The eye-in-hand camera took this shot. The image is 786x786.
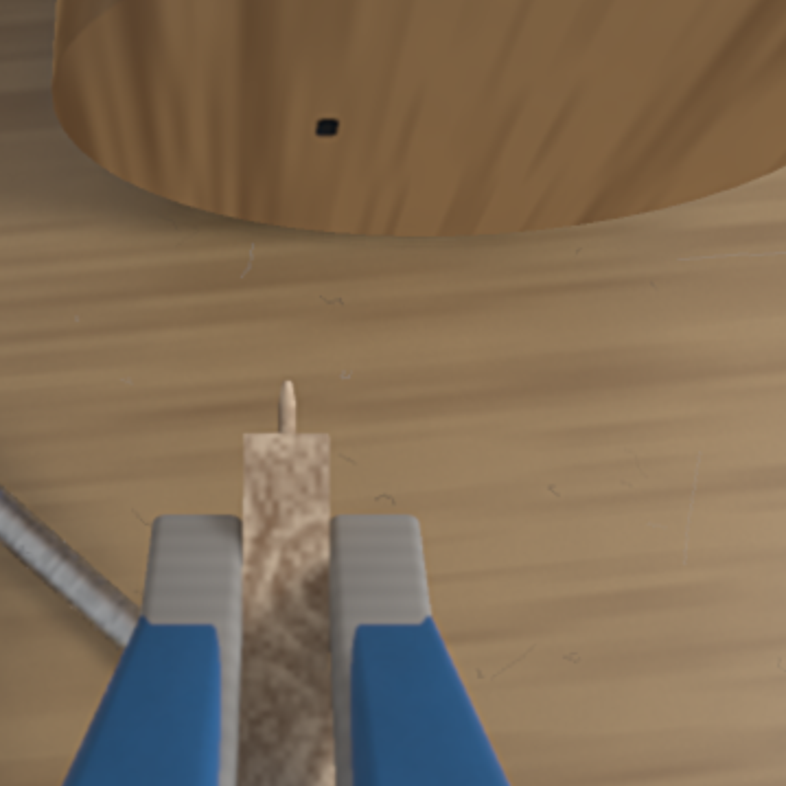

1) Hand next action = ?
Turn the held piece 2° clockwise, as seen from its back end. Move the held piece 4.2 mm to the right. Then push it straight in.
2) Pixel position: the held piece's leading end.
[287, 383]
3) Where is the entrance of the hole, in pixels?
[327, 127]
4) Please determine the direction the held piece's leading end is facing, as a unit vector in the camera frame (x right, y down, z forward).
[0.01, -0.95, 0.31]
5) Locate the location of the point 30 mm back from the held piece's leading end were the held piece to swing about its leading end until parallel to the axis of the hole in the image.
[287, 706]
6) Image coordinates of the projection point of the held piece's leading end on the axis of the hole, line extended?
[329, 382]
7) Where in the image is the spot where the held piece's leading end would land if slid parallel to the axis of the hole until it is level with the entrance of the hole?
[287, 129]
